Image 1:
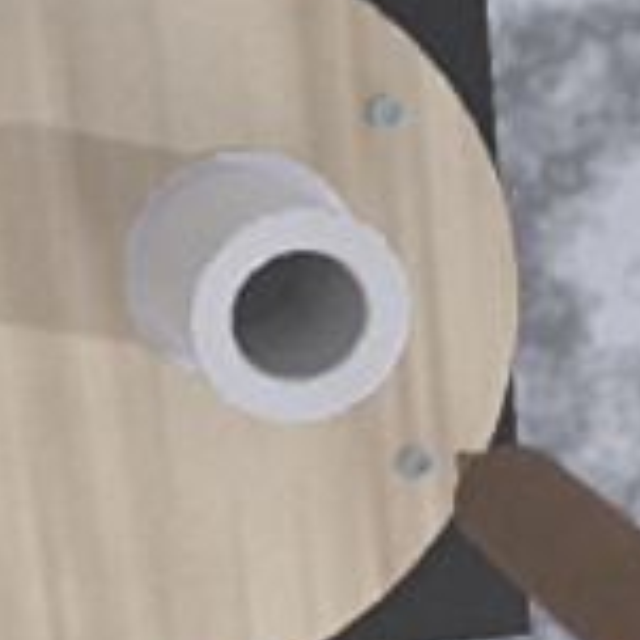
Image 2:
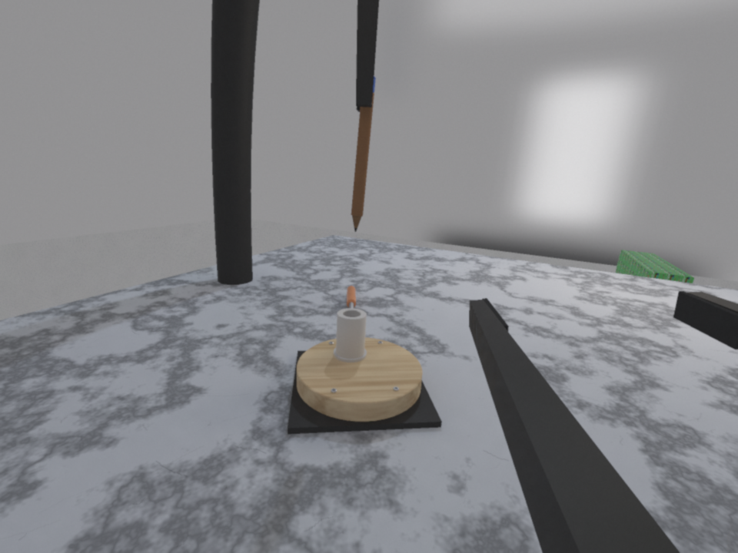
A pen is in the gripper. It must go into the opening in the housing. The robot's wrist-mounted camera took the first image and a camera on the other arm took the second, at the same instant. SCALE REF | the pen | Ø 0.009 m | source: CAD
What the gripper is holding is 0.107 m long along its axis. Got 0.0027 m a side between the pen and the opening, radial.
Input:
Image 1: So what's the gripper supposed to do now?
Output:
Tilt the pen's back end 2.7° left and 2.4° toward the top of the picture, pivoting on its leading end. Then push it straight in.
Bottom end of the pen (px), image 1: [461, 455]
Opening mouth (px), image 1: [298, 316]
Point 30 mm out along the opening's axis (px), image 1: [362, 370]
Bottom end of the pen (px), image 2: [355, 231]
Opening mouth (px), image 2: [351, 313]
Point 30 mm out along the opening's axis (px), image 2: [353, 277]
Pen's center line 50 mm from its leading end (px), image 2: [361, 163]
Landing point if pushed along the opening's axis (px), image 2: [351, 313]
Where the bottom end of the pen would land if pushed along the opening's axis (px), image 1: [298, 316]
